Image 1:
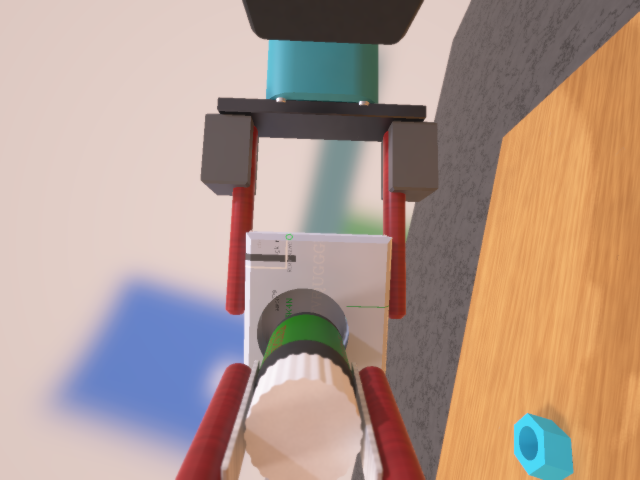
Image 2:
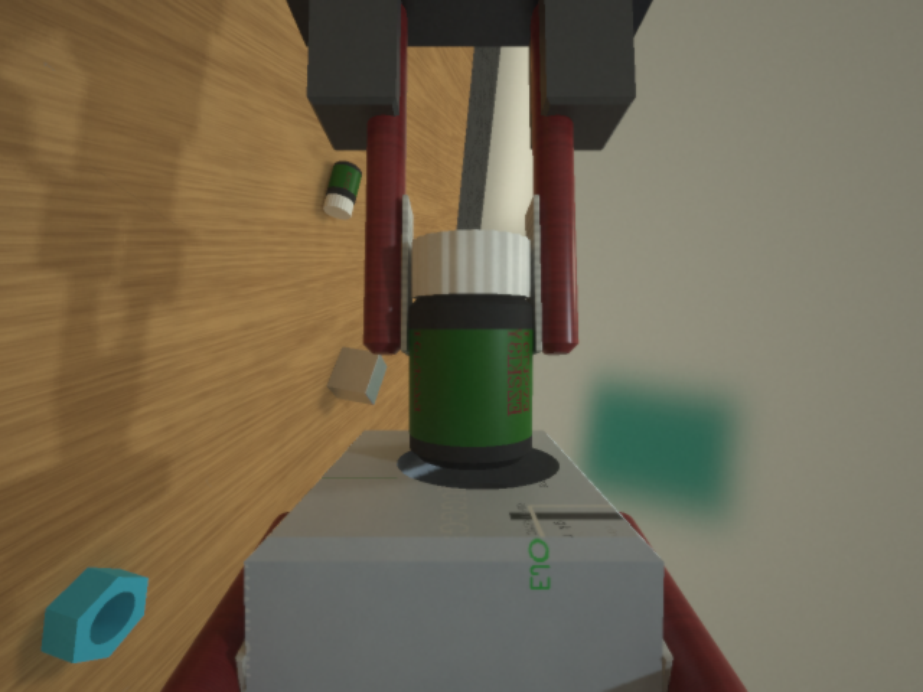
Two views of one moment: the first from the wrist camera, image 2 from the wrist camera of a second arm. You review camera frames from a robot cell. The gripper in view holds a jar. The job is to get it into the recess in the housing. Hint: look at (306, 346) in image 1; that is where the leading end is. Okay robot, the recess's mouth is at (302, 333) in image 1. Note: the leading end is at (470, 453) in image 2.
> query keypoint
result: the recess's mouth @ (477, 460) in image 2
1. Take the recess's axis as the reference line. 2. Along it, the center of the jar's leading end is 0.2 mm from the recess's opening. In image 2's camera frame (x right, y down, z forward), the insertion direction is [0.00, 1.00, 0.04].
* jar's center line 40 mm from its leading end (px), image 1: (304, 415)
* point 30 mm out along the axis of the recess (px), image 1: (300, 375)
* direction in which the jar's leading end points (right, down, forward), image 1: [-0.02, -0.07, 1.00]
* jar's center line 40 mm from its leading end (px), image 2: (470, 273)
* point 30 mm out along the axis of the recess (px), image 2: (477, 318)
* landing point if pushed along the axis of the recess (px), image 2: (470, 454)
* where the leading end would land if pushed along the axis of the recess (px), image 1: (306, 345)

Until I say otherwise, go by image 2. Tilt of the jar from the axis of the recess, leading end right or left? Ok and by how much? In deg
0 deg

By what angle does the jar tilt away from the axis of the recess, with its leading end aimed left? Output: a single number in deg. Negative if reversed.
0

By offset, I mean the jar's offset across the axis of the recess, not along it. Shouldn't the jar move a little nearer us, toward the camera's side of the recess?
Yes

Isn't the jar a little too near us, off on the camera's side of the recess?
No

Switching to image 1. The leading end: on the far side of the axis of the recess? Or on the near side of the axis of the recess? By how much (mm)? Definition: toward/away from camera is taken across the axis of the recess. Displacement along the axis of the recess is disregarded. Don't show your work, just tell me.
far side, 5 mm
